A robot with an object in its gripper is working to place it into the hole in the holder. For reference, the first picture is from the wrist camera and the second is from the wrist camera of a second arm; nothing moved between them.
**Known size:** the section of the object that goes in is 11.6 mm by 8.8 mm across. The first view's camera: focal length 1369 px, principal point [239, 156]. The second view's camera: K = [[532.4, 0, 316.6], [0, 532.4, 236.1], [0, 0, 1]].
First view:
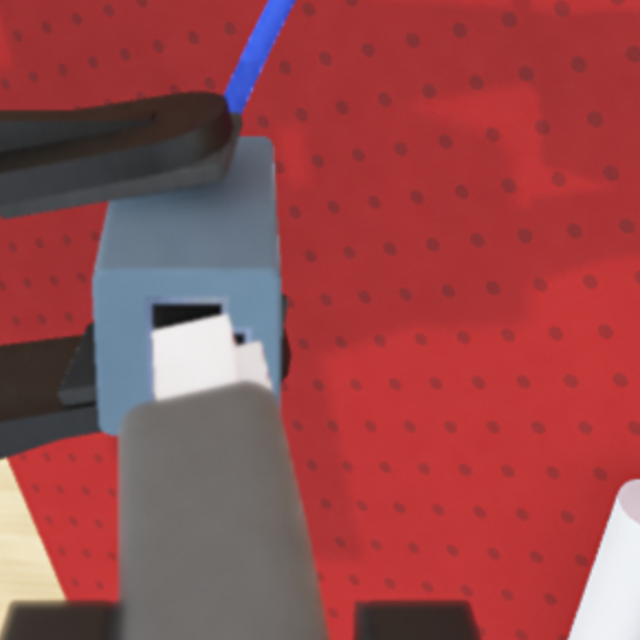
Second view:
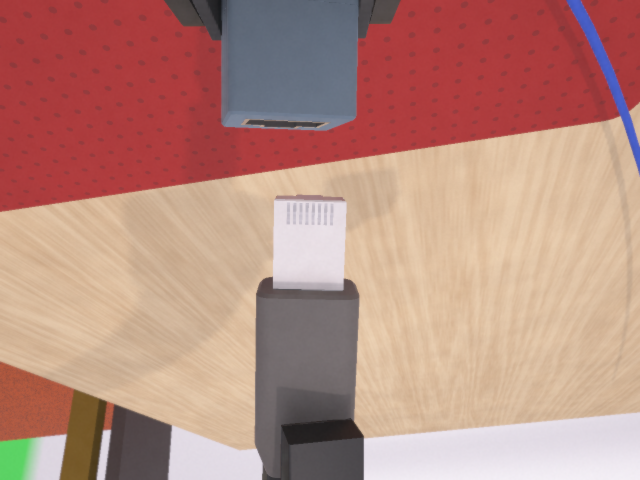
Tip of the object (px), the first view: [204, 378]
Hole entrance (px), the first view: [188, 356]
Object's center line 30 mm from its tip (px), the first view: [228, 609]
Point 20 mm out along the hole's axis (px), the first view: [179, 478]
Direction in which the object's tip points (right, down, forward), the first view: [-0.08, -0.38, 0.92]
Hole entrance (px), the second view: [284, 123]
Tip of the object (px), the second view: [310, 197]
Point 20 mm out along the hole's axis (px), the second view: [283, 248]
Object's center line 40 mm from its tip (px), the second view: [304, 420]
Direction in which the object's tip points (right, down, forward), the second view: [0.03, -0.98, -0.17]
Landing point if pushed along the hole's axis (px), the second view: [311, 125]
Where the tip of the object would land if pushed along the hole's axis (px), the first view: [207, 313]
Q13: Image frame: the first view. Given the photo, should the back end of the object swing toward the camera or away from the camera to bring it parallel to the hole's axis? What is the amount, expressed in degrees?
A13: Away, 0.4°
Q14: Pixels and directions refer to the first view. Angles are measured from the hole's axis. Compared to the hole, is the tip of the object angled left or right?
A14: Left.
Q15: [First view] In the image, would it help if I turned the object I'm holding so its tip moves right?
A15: Yes
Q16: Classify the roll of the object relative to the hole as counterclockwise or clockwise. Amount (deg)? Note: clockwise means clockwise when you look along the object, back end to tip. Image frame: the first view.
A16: Counterclockwise, 11.9°
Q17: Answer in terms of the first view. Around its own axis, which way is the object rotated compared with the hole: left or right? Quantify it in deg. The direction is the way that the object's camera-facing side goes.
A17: Left, 11.9°
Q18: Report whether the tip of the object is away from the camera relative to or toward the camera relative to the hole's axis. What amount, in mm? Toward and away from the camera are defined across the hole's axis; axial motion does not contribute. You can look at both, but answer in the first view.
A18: Toward, 4.9 mm
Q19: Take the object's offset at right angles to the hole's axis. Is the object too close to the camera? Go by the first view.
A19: Yes.
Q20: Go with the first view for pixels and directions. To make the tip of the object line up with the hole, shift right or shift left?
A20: Left
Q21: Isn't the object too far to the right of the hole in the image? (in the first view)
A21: Yes
